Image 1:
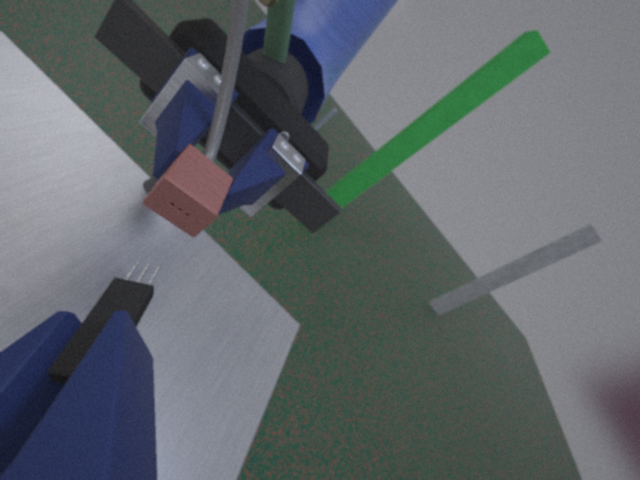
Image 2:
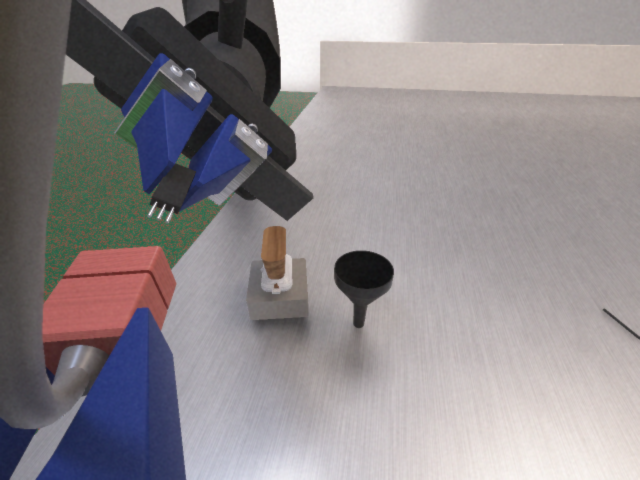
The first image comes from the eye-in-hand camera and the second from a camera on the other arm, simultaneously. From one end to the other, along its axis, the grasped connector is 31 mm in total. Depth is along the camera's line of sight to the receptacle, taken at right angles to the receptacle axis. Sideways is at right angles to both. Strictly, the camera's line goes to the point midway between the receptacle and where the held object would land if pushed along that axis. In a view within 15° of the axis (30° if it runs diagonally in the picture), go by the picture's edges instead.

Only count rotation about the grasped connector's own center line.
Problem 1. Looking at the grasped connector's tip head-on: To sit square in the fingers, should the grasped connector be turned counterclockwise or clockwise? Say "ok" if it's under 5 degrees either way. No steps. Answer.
clockwise
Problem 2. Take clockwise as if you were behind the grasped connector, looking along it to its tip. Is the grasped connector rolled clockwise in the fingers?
yes
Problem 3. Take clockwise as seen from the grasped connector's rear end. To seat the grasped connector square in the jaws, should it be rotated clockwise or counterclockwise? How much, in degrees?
18 degrees counterclockwise
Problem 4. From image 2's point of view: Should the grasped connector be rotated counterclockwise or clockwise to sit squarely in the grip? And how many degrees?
18 degrees clockwise
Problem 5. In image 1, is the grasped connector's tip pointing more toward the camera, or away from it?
away
